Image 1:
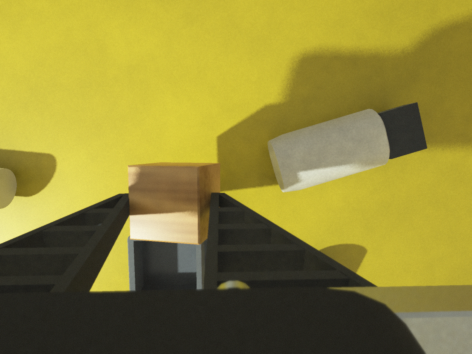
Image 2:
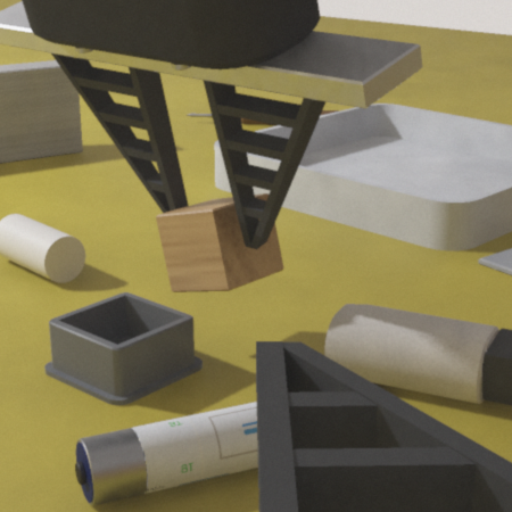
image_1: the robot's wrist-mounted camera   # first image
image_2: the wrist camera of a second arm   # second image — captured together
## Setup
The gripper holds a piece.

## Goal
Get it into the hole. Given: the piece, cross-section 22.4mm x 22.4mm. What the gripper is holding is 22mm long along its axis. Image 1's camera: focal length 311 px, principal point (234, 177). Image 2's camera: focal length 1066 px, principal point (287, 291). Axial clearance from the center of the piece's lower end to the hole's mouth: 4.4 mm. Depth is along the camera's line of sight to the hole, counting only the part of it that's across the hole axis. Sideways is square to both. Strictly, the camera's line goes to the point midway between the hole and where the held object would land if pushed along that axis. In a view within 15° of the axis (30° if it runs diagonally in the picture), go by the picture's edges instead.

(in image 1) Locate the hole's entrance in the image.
(165, 270)

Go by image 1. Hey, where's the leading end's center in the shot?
(190, 193)

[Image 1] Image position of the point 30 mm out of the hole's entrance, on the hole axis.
(146, 313)

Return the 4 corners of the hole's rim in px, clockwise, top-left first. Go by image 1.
(133, 240), (195, 239), (196, 298), (135, 299)

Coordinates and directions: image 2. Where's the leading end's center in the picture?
(228, 281)

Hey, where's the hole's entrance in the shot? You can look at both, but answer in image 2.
(121, 318)

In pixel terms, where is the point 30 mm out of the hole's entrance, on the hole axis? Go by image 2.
(115, 209)

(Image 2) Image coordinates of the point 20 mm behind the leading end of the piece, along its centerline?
(213, 210)

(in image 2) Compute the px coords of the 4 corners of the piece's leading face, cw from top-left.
(174, 292), (227, 273), (282, 270), (228, 291)

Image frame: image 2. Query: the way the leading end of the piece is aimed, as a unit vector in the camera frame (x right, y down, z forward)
[0.19, 0.97, 0.18]

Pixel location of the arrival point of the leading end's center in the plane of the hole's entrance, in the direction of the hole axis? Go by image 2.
(228, 296)

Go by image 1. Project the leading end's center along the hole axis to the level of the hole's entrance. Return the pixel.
(191, 191)

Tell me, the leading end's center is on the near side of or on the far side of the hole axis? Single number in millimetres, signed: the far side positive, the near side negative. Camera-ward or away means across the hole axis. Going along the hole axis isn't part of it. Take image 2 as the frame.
+13.1

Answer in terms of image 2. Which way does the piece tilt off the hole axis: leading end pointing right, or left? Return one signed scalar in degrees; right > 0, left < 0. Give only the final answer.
+10

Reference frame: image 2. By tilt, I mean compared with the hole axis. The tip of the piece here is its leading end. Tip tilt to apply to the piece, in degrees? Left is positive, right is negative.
+10°

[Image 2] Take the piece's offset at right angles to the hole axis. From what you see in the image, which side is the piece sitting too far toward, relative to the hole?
The right

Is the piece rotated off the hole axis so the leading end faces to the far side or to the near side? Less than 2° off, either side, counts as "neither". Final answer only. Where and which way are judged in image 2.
near side

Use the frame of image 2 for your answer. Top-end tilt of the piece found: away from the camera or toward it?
The top end is tilted 12° away from the camera.

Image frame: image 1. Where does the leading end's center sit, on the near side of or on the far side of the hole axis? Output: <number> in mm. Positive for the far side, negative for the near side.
-31.5

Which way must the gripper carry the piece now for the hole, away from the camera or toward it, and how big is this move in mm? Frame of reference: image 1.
Away from the camera, 31.5 mm.
